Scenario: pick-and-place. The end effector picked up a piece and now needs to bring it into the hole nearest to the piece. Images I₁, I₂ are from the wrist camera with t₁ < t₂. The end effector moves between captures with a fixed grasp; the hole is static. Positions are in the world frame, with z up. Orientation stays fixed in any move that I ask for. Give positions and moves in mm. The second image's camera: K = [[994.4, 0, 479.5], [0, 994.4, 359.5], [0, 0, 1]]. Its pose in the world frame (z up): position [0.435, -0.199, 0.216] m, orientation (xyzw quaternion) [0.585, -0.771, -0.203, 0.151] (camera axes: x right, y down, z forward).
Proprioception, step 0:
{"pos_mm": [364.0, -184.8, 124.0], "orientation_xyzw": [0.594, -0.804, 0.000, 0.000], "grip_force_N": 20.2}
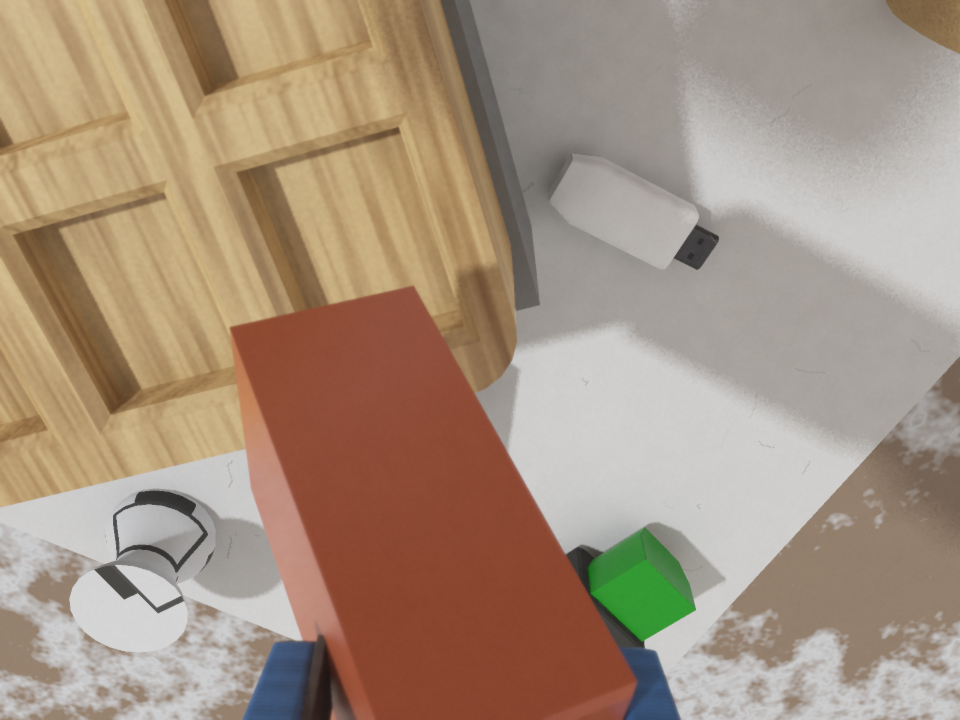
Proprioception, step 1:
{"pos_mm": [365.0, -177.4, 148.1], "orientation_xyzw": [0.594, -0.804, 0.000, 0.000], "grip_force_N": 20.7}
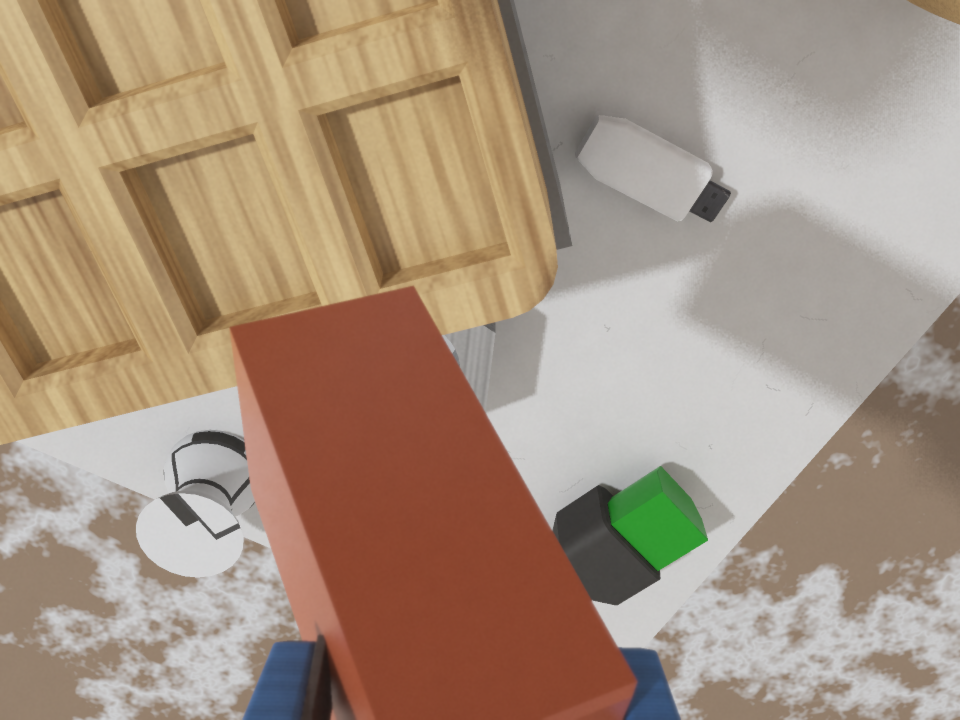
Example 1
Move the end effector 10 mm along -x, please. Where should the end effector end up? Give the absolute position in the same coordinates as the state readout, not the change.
[355.0, -177.4, 148.1]
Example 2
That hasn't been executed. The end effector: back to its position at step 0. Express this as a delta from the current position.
[-1.0, -7.4, -24.1]
